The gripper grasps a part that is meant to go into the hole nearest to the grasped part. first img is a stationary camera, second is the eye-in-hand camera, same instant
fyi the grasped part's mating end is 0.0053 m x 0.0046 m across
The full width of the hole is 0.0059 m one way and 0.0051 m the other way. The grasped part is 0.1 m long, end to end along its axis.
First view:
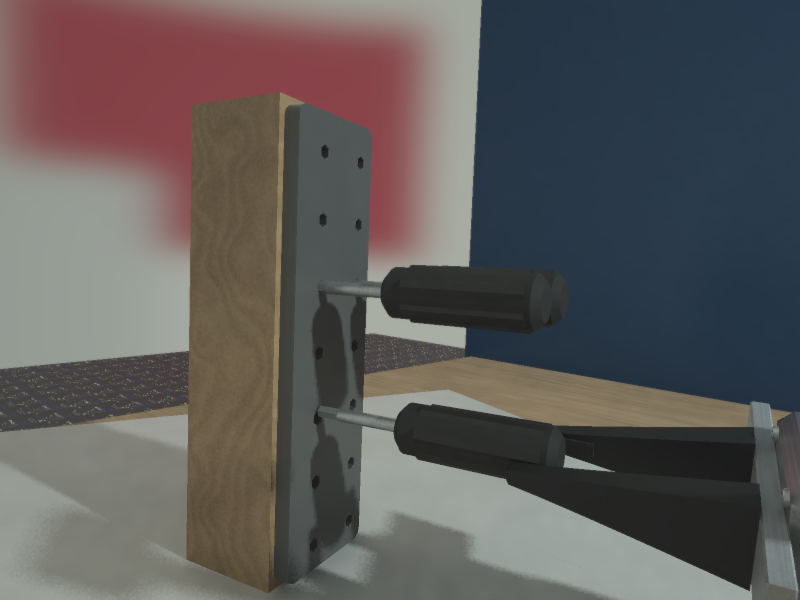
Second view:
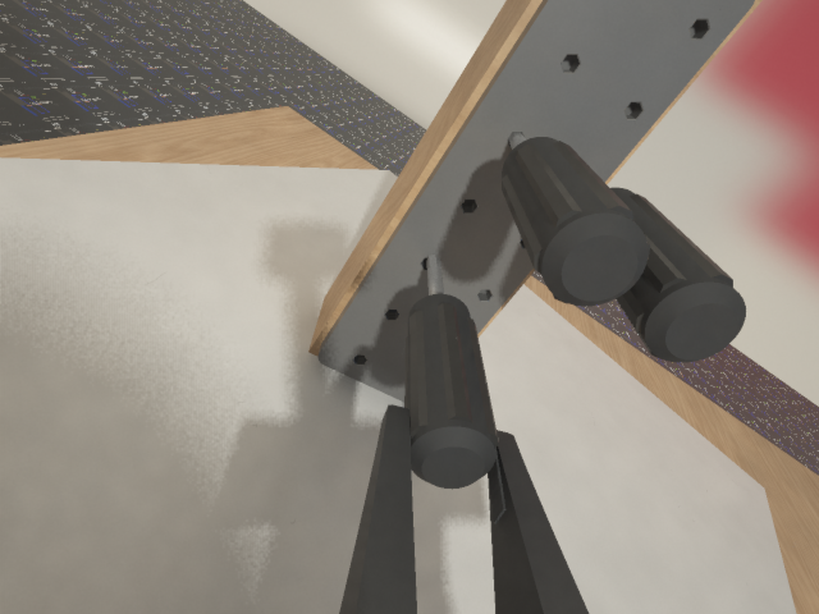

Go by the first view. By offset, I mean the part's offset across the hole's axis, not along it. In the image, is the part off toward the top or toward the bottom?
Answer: Top

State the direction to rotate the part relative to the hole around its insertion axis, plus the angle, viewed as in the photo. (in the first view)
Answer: clockwise, 14°
